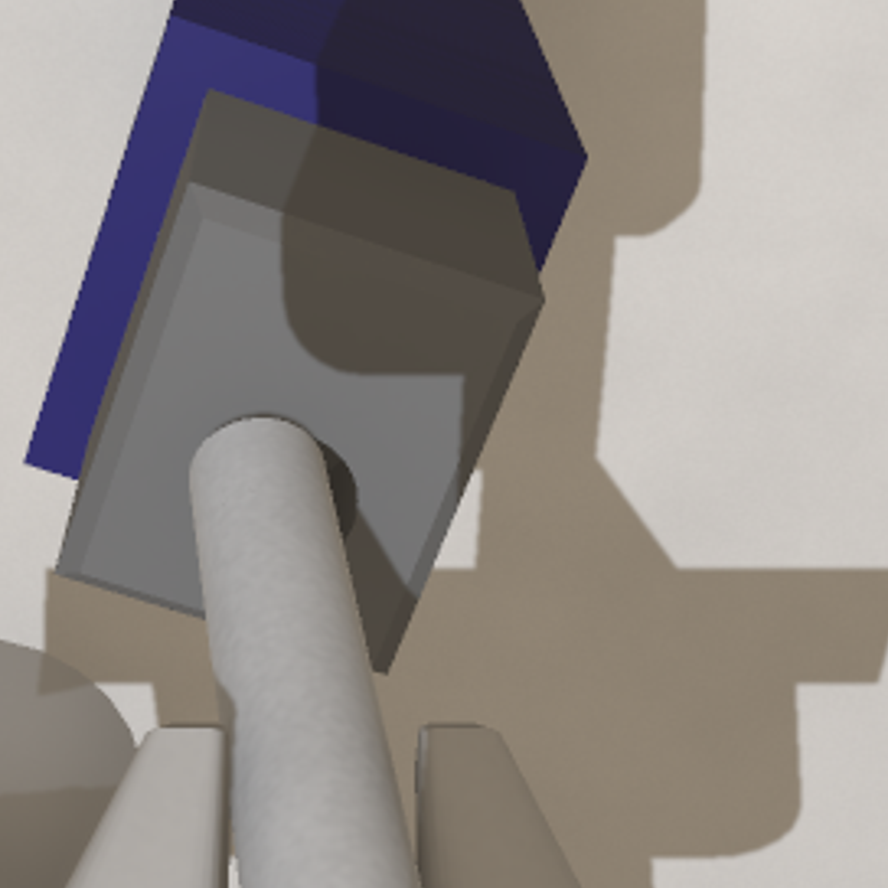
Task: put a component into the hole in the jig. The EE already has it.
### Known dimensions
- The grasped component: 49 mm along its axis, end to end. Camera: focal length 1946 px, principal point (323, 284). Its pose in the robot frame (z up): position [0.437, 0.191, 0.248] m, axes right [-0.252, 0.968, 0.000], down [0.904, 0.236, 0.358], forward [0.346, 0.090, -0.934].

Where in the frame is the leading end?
(257, 474)
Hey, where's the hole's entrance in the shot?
(280, 501)
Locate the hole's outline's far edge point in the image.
(276, 569)
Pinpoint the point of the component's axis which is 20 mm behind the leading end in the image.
(291, 667)
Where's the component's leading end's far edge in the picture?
(252, 529)
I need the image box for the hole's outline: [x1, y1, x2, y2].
[202, 431, 358, 569]
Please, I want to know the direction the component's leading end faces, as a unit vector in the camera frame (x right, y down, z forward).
[-0.13, -0.50, 0.86]
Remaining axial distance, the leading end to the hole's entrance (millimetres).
1.1 mm
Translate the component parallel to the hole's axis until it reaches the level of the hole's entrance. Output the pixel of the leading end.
(257, 467)
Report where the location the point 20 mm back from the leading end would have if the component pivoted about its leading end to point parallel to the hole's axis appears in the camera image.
(246, 625)
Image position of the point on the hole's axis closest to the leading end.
(280, 508)
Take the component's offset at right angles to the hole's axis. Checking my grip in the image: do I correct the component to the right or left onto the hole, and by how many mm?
Right, 1.7 mm
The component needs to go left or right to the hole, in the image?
Right
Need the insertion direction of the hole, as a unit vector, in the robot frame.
[0.00, 0.00, -1.00]
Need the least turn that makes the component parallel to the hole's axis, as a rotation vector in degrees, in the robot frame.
[10, -7, 0]
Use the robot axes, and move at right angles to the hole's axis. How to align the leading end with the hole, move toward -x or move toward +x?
+x
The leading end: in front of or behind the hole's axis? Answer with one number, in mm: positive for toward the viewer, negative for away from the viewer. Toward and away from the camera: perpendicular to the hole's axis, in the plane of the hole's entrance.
2.5
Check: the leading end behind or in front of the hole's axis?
In front
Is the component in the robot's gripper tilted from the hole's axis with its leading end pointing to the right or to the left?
Left
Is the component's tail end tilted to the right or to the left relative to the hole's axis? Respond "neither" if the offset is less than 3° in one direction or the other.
Right
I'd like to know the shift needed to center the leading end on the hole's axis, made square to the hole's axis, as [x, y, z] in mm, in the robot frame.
[2.2, 2.2, 0.0]
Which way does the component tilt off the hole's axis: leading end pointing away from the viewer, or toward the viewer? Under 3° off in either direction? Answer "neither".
Toward
